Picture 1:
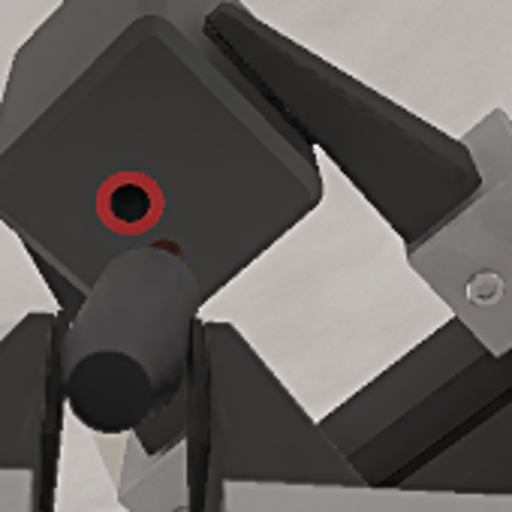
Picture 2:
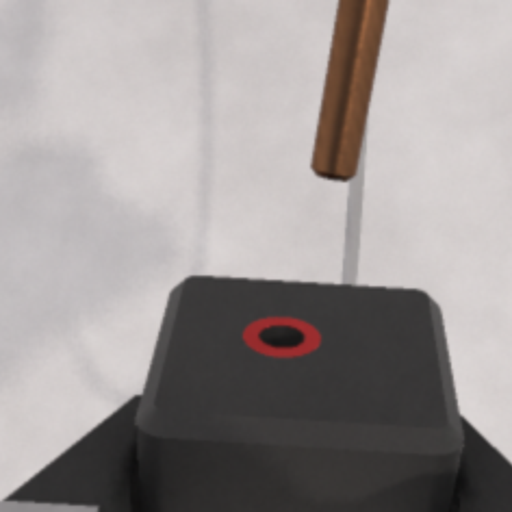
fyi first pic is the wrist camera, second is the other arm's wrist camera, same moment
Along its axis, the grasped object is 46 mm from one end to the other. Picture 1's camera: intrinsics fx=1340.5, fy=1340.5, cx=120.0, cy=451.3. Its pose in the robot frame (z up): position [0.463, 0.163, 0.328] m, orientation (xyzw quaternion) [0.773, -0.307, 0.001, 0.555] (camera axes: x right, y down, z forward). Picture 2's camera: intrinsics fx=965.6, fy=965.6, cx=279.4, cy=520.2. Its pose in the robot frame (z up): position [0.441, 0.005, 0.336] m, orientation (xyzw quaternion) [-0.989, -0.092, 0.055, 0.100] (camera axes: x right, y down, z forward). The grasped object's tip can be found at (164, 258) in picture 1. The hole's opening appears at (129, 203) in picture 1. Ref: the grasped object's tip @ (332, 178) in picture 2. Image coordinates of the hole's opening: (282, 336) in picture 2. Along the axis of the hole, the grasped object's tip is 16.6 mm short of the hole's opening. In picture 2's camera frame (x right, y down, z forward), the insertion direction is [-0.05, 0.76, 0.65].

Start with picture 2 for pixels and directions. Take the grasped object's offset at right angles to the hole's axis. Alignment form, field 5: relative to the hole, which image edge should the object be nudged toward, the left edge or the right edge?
Left edge

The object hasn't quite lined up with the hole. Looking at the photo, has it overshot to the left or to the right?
It has overshot to the right.

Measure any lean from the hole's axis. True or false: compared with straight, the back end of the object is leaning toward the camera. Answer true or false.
false

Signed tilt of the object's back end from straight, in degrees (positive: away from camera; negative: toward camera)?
+14°

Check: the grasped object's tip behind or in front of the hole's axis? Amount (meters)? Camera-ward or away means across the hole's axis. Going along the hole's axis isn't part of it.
0.0018 m in front

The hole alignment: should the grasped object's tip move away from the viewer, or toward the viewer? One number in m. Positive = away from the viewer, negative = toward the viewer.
+0.0018
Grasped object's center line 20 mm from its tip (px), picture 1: (145, 304)
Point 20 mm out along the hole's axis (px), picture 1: (126, 284)
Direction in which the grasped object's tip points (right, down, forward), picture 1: [0.11, -0.33, 0.94]
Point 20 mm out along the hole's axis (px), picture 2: (293, 127)
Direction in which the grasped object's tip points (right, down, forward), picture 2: [-0.16, 0.88, 0.45]
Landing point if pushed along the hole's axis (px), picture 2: (317, 348)
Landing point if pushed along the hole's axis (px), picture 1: (163, 193)
